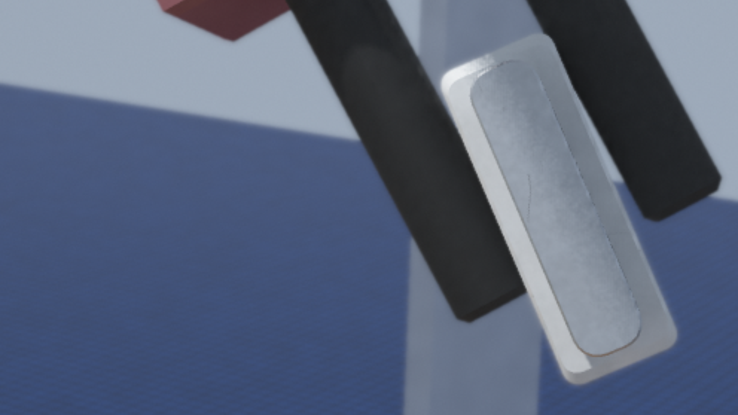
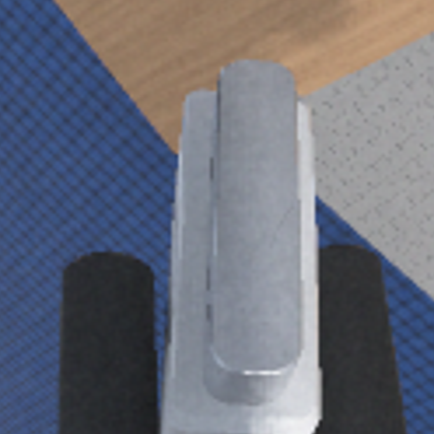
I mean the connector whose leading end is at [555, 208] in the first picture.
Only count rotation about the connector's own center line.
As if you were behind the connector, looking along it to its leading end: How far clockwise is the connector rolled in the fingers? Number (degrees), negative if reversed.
-5.1

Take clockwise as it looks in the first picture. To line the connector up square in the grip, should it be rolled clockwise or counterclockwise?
counterclockwise

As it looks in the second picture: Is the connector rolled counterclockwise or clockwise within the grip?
clockwise

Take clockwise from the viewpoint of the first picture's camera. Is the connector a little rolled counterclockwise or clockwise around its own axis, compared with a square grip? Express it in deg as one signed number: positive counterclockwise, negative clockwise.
-5.1
